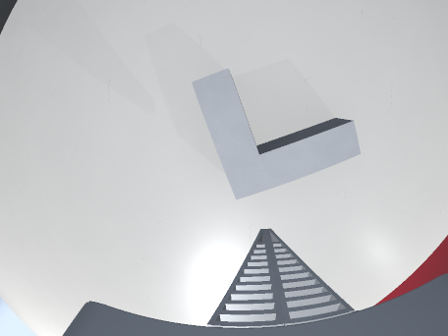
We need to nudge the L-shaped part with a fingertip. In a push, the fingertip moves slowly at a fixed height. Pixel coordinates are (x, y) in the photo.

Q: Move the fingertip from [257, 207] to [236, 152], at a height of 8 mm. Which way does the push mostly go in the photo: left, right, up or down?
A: up

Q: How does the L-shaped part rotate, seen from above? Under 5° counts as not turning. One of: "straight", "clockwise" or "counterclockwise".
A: clockwise
